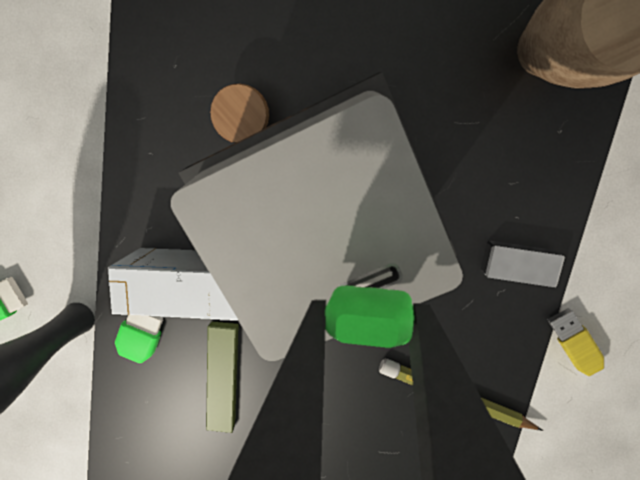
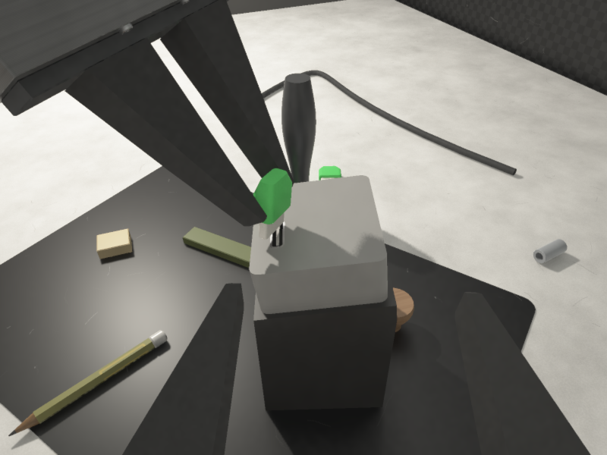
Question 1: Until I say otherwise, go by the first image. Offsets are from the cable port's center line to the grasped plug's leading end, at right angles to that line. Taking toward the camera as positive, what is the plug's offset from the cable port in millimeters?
-2.2 mm

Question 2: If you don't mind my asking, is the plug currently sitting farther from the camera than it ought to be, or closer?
farther

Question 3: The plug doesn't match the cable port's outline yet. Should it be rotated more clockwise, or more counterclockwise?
It should be rotated more counterclockwise.

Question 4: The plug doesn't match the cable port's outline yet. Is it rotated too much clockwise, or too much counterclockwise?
It's rotated too much clockwise.

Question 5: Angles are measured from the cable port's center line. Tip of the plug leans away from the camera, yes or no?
Yes

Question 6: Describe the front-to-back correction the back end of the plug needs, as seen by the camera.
Leaning away from the camera

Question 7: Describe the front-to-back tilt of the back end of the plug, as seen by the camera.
Leaning toward the camera

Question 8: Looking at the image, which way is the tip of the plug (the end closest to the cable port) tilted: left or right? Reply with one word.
right

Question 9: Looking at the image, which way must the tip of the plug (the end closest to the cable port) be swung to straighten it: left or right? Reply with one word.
left
